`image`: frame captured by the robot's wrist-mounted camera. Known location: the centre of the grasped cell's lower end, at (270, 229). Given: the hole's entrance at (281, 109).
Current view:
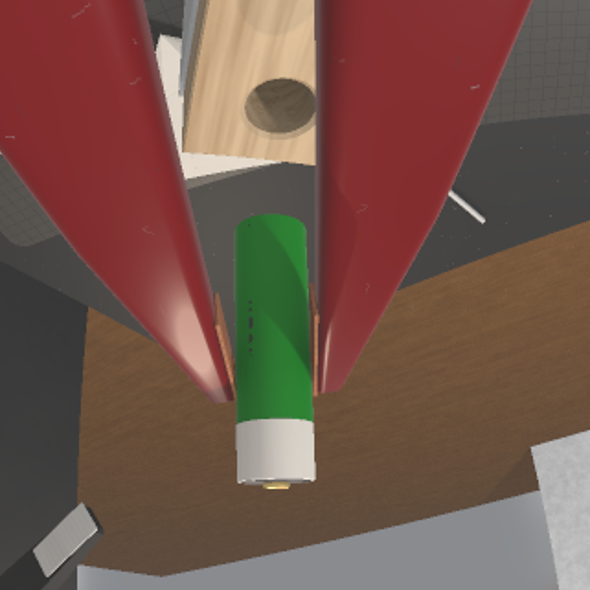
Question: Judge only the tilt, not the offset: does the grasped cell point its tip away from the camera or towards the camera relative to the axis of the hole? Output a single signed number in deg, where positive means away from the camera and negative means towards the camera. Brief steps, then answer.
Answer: If it were straight, the grasped cell would be seen about 47° from end-on
It's seen about 62° from end-on
Its tail end leans 62 - 47 = 15° away from the camera, so its tip points towards the camera
Answer: -15

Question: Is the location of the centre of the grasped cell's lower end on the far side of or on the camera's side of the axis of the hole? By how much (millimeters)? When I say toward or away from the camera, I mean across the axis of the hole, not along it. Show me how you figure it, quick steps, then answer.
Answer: Tip at (270, 229), hole at (281, 109)
Gap along the axis ≈ 25.9 mm
Pushed straight in, it lands at (263, 165)
Its miss has a component of 53.7 px away from the camera
Scale that way ≈ 2.74 px/mm
Offset = 53.7 / 2.74 = 19.6 mm
Answer: 19.6 mm to the far side

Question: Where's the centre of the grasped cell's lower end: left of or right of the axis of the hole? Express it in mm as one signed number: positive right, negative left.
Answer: -6.8

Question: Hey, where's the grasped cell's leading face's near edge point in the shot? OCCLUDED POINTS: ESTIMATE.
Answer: (266, 212)

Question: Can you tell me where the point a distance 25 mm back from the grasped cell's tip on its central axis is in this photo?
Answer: (272, 319)

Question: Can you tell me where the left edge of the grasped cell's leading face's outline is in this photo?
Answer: (235, 232)

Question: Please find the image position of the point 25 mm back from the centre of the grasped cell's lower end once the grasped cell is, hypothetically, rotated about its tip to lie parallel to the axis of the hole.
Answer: (278, 306)

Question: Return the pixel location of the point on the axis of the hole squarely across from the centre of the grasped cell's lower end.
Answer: (290, 171)

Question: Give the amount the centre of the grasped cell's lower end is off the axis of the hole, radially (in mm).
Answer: 20.8
